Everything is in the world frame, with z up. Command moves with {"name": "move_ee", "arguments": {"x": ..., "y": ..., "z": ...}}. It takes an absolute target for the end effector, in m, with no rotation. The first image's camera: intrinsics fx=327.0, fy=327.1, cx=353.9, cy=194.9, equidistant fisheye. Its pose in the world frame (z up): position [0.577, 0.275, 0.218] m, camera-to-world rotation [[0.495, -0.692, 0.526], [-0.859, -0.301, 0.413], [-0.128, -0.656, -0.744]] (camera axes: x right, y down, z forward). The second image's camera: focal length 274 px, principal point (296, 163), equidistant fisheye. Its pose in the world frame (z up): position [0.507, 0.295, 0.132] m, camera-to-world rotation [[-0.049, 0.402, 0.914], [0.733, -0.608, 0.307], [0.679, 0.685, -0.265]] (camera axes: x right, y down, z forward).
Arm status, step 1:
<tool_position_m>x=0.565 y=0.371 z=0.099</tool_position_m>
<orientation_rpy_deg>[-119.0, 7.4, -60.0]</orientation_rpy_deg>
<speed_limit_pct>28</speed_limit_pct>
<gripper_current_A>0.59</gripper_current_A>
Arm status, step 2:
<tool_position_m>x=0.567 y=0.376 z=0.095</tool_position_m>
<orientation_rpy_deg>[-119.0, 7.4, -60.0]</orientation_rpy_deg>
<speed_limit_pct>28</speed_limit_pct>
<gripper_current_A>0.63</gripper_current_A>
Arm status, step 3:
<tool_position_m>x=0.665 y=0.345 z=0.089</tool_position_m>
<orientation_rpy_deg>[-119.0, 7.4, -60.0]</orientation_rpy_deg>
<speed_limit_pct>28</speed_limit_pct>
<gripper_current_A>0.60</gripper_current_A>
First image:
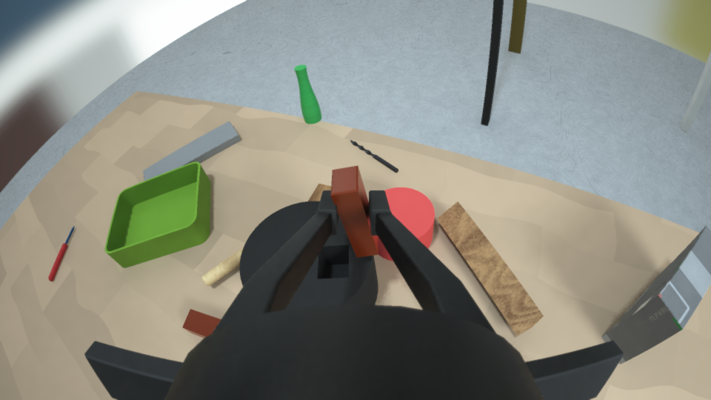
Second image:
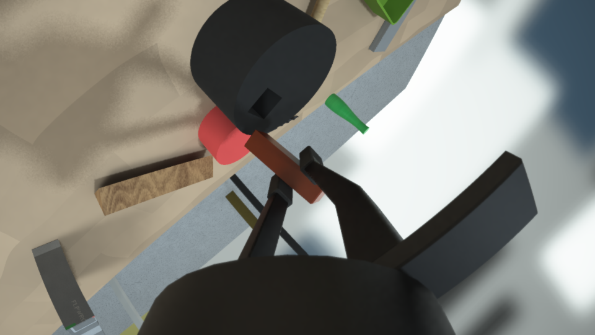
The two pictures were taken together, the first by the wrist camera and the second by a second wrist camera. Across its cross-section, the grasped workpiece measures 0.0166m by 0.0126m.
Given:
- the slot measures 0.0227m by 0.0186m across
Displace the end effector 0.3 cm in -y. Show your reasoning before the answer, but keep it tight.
Now at x=0.665 y=0.345 z=0.089
Move by x=0.000 y=-0.003 z=0.000
x: 0.665 + 0.000 = 0.665
y: 0.345 - 0.003 = 0.342
z: 0.089 + 0.000 = 0.089
Final answer: {"name": "move_ee", "arguments": {"x": 0.665, "y": 0.342, "z": 0.089}}
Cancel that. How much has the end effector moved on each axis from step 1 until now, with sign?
x=0.100 y=-0.026 z=-0.010
